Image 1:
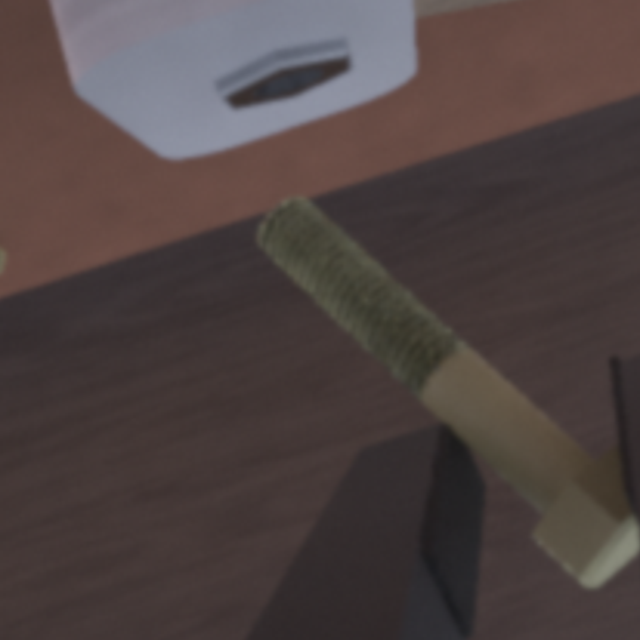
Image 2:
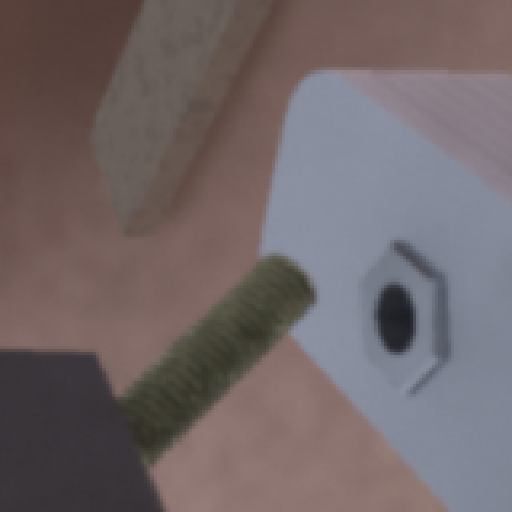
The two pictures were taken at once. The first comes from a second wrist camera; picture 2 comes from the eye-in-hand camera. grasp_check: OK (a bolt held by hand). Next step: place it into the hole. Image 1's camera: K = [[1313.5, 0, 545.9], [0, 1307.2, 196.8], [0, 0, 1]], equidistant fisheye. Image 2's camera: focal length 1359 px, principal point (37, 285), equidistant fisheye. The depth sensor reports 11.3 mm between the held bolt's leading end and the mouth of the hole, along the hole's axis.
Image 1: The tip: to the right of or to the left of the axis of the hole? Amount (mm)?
4.2 mm left

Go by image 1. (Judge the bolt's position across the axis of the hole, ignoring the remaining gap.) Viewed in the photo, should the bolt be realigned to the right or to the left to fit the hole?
Right
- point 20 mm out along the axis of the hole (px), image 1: (360, 300)
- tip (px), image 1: (282, 221)

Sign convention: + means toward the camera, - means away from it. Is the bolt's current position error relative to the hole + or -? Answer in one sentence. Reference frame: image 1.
The error is -.

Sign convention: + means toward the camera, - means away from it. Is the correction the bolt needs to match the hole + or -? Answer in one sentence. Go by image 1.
The correction is +.
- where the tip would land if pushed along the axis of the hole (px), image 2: (402, 272)
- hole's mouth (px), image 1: (288, 83)

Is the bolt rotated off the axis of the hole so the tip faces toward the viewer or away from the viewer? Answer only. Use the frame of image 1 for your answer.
away
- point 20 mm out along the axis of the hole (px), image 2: (192, 336)
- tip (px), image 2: (291, 279)
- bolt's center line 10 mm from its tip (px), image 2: (213, 356)
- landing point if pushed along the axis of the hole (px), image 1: (243, 100)
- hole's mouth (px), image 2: (395, 318)
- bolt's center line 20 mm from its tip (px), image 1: (440, 369)

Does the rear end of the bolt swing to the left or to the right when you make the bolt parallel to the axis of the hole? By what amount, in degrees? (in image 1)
24.5 deg left

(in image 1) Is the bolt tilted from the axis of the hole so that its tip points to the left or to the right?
left

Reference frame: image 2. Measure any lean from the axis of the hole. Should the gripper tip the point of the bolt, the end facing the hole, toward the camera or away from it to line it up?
Toward the camera

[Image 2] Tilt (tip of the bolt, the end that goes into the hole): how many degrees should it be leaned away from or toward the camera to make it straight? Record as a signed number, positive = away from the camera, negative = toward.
-6.0°
